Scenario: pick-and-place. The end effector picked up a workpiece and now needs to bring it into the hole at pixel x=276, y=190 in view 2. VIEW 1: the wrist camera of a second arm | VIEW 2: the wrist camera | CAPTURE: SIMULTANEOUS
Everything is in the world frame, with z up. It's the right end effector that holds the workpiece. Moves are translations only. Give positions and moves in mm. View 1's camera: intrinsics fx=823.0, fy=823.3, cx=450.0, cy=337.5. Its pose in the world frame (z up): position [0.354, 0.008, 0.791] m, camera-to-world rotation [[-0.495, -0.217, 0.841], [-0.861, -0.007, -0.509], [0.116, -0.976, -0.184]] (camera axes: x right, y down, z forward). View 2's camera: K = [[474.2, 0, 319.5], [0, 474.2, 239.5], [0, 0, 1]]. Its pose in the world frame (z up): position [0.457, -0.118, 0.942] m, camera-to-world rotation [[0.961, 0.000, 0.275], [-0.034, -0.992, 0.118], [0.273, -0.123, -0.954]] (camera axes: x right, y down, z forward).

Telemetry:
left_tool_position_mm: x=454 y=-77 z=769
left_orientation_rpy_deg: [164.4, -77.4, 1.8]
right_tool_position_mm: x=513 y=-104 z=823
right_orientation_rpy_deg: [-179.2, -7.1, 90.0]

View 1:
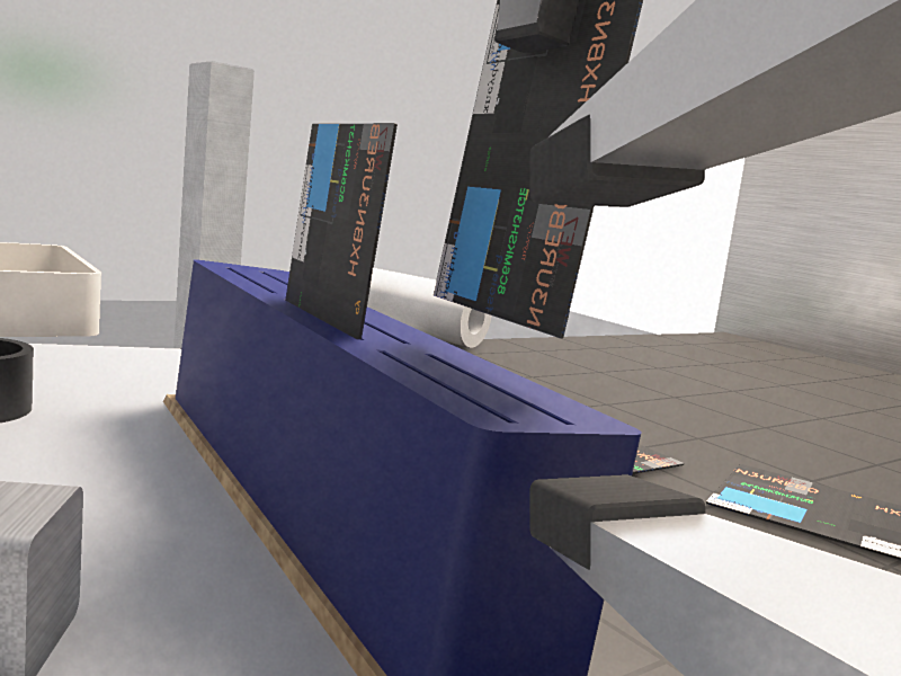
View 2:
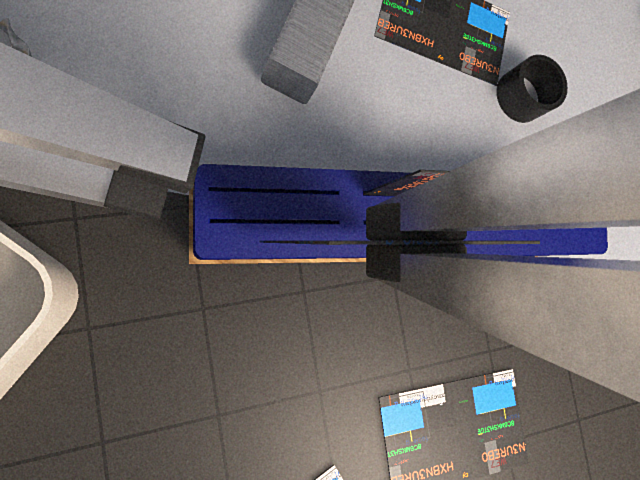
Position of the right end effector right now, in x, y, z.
x=513 y=-104 z=823
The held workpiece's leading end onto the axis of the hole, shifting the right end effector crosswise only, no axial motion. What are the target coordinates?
x=495 y=-82 z=825
